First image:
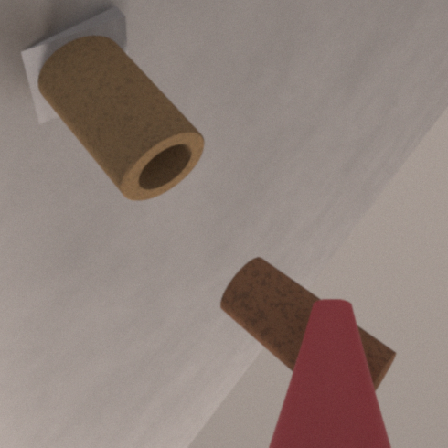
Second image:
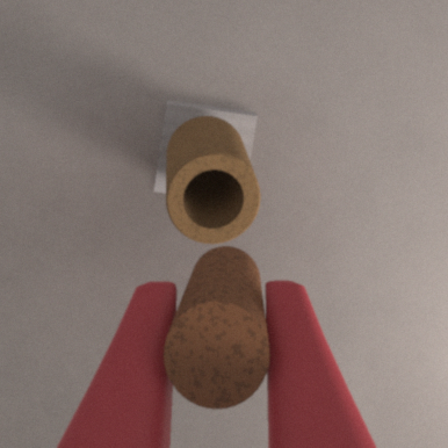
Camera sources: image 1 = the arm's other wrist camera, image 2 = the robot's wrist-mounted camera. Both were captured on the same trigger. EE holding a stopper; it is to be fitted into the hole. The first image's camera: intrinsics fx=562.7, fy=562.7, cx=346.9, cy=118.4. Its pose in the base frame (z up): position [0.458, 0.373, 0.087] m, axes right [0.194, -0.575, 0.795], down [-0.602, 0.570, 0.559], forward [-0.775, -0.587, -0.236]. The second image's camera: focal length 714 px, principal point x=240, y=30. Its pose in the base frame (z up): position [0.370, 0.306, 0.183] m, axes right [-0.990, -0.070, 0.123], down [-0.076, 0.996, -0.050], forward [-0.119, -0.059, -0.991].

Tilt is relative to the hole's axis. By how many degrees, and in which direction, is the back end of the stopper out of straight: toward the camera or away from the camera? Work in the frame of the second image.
10°, toward the camera
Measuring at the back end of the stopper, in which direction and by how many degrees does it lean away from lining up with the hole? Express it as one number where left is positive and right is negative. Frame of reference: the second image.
+5°
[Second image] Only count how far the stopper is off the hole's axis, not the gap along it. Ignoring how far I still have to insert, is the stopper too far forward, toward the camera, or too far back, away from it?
It's too far back.
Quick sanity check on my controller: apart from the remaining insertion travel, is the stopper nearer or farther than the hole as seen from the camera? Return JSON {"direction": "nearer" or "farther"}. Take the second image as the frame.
{"direction": "farther"}
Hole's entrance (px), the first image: x=166, y=167
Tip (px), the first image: x=242, y=283
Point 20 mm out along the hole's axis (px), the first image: x=225, y=235
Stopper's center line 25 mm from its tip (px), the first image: x=350, y=368
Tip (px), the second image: x=225, y=281
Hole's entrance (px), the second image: x=213, y=199
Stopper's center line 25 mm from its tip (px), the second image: x=218, y=339
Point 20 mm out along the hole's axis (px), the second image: x=220, y=238
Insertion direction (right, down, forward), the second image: [-0.10, -0.11, 0.99]
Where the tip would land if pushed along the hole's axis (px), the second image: x=214, y=215
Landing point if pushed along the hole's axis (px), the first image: x=151, y=177
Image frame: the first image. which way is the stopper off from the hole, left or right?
left
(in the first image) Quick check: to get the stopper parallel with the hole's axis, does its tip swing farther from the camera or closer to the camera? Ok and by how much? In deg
Closer, 5°
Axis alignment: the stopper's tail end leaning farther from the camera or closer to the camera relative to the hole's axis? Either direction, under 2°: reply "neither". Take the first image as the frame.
Closer
